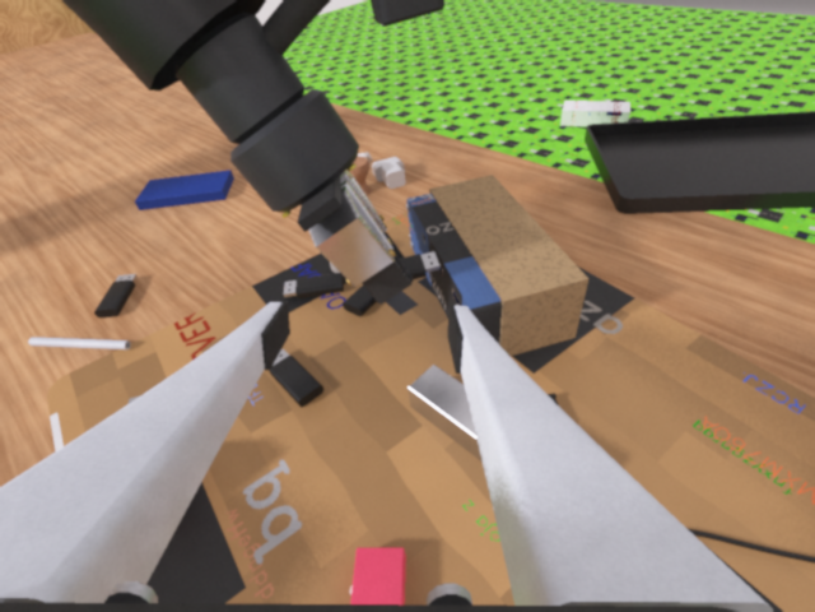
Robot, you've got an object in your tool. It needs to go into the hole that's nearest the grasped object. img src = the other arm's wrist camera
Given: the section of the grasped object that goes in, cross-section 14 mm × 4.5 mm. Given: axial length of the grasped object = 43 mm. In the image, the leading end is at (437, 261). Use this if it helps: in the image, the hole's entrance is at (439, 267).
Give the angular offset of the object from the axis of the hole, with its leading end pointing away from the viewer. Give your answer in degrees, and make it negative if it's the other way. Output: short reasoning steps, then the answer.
If it were straight, the object would be seen about 77° from end-on
It's seen about 84° from end-on
Its rear end leans 84 - 77 = 7° away from the viewer, so its leading end points toward the viewer
So: -7

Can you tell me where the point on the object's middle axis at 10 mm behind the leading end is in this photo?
(421, 265)

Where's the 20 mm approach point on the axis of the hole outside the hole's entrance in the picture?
(408, 274)

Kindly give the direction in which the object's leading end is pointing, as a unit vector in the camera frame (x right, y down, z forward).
[0.97, -0.24, 0.02]

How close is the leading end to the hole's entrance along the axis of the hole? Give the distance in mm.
2.2 mm

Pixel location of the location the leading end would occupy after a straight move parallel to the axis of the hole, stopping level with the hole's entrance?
(441, 260)

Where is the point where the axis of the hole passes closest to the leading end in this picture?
(435, 268)
